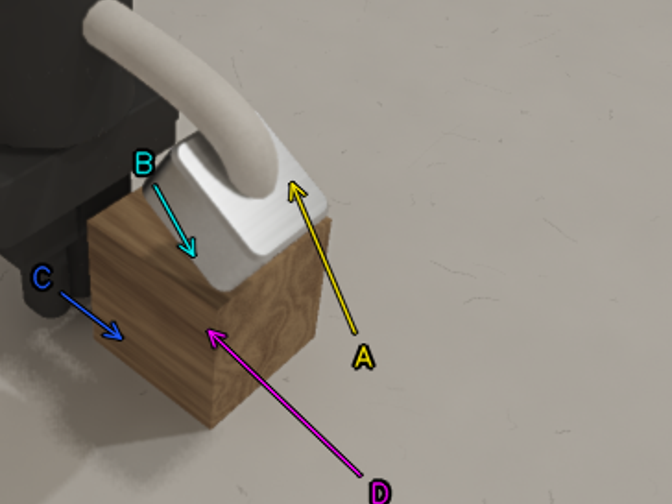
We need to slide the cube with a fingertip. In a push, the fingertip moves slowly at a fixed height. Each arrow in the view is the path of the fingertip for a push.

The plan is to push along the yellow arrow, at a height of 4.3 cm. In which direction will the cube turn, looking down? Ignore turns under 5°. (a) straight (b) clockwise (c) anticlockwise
c
